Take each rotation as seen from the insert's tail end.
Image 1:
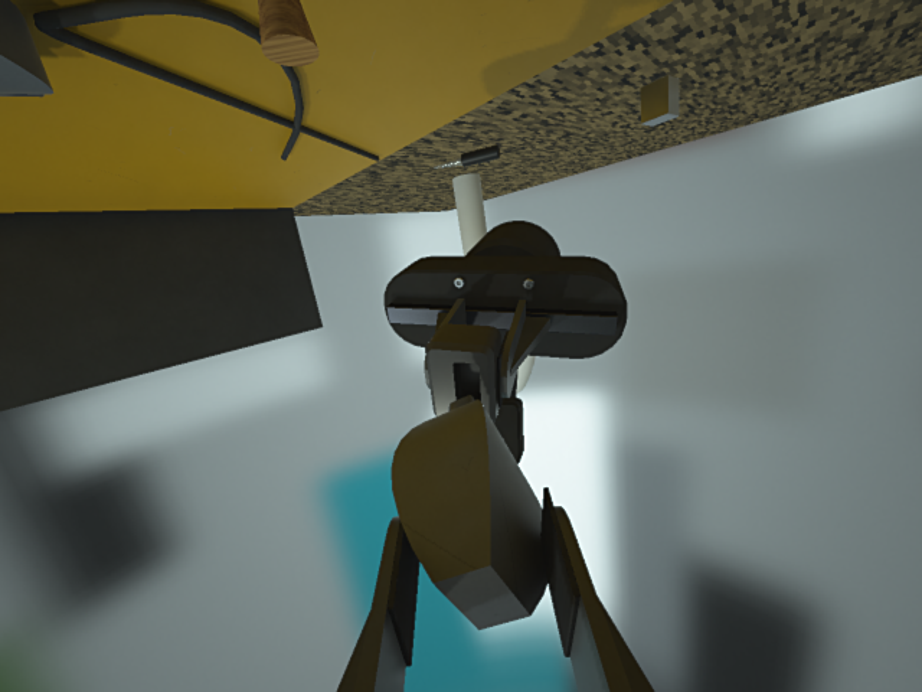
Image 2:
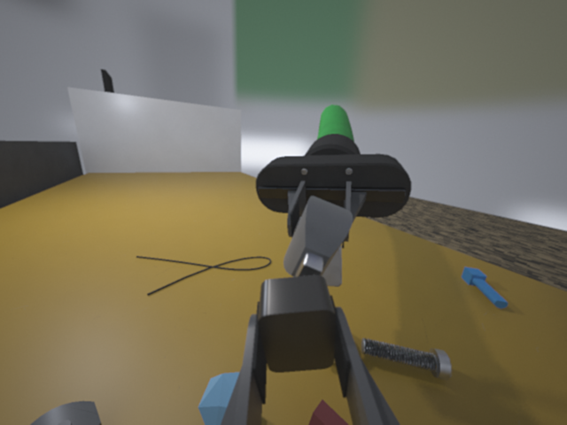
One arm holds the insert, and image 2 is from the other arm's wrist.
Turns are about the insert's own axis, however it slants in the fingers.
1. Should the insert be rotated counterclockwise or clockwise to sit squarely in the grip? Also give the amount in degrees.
Clockwise, 23 deg
